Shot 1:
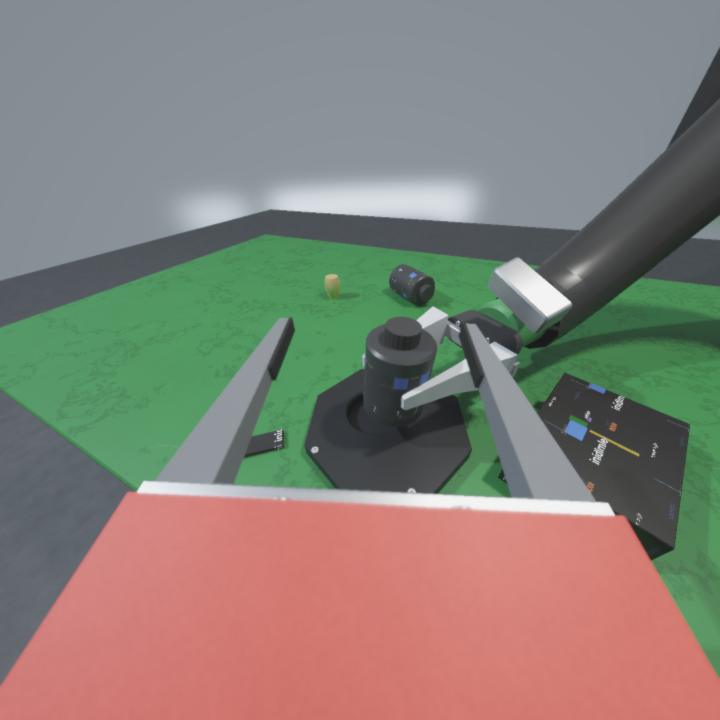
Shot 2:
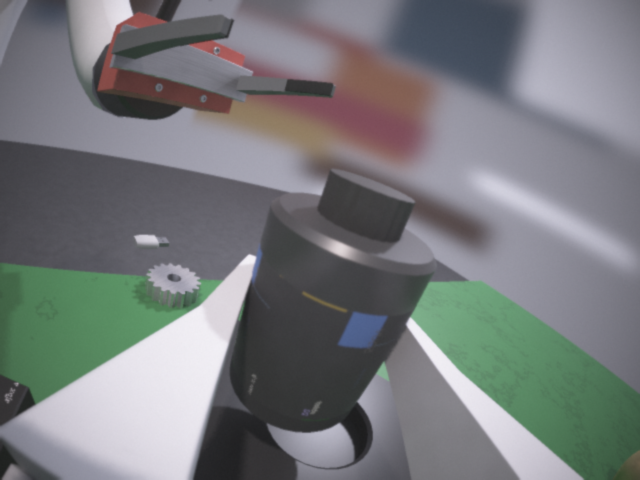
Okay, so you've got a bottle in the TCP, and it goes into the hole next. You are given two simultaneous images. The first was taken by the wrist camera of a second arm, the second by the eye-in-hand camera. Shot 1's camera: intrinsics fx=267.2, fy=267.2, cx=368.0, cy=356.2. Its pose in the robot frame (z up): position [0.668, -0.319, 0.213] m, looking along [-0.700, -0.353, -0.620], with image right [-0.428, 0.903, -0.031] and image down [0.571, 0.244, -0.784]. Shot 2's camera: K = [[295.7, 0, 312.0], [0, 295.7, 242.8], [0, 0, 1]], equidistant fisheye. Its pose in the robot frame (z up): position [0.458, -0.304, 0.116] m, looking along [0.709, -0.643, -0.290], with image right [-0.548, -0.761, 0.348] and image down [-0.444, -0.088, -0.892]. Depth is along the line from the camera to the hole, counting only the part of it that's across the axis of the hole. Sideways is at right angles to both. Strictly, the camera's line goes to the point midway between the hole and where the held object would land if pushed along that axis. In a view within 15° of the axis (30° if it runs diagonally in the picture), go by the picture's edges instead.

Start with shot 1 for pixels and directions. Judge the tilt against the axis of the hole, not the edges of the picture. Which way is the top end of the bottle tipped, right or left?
It's tipped right.
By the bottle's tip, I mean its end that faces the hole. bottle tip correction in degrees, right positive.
4
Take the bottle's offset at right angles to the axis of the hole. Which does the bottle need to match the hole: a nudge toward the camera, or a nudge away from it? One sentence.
It needs a nudge away from the camera.
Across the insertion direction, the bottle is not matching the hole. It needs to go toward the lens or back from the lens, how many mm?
Back from the lens, 16.3 mm.
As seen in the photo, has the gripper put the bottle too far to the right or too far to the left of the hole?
It has put it too far to the right.
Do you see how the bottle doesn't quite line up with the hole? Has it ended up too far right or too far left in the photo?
It's ended up too far right.
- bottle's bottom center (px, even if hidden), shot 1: [392, 404]
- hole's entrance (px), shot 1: [374, 410]
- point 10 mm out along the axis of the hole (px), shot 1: [374, 403]
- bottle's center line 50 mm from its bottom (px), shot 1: [398, 361]
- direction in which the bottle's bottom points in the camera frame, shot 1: [-0.04, 0.78, 0.63]
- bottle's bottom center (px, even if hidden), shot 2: [292, 381]
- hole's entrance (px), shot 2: [320, 419]
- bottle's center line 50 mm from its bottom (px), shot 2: [336, 279]
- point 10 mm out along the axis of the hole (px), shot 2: [328, 407]
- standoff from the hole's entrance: 0.0276 m
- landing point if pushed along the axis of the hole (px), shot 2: [274, 418]
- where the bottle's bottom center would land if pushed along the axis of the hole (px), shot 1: [391, 423]
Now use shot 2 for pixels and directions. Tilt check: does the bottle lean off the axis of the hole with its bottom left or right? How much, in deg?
right, 1 degree
